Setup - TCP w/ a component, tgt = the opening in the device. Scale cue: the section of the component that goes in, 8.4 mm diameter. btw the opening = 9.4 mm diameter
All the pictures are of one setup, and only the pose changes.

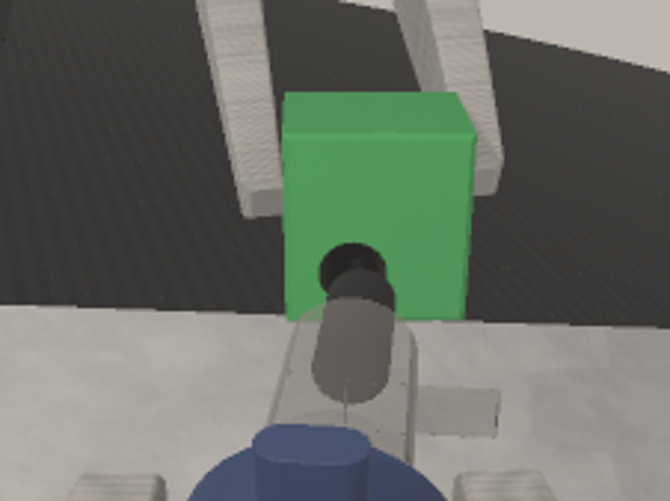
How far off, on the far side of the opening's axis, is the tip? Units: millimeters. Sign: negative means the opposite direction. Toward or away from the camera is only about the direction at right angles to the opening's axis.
-10.2
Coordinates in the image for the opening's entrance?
[352, 273]
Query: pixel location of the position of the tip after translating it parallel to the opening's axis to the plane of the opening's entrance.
[352, 211]

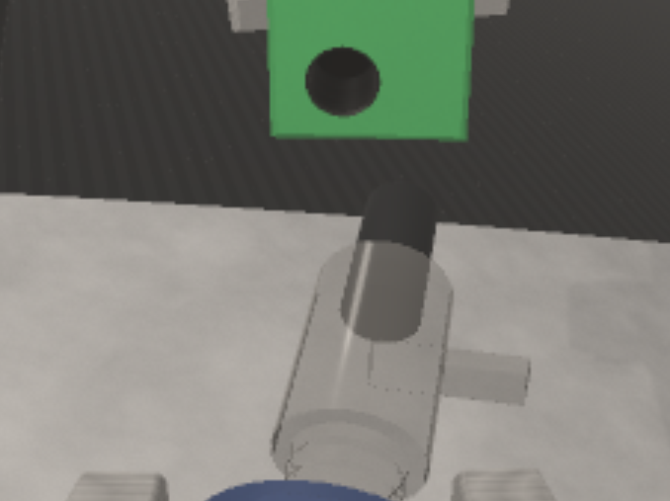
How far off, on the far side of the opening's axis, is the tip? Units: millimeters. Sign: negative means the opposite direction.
5.0
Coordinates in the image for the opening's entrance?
[342, 82]
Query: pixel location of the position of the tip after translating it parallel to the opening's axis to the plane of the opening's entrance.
[396, 115]

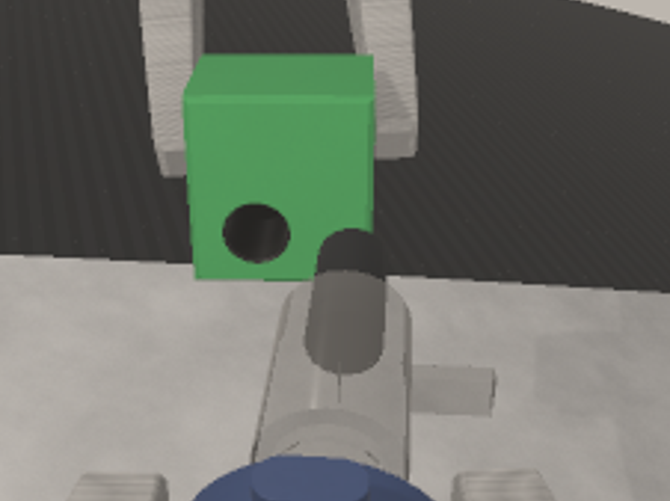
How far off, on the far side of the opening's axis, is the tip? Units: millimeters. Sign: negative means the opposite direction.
-14.3
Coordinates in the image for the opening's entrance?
[256, 233]
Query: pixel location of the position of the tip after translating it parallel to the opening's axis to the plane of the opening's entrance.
[353, 157]

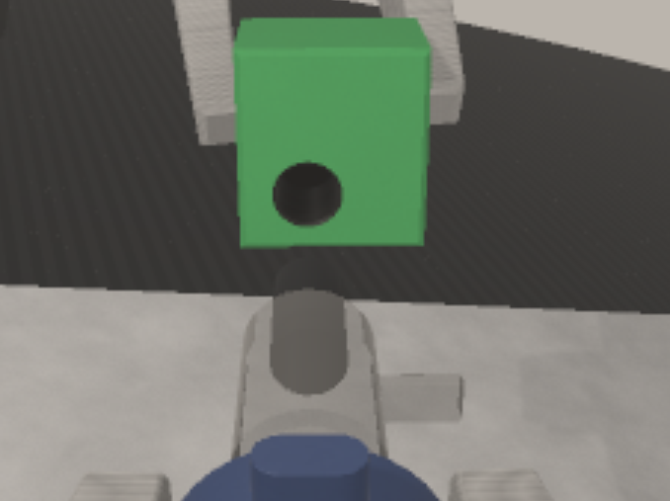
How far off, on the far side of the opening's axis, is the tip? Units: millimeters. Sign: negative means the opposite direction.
0.0
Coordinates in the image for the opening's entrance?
[307, 195]
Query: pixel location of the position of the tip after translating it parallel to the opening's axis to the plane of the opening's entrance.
[307, 195]
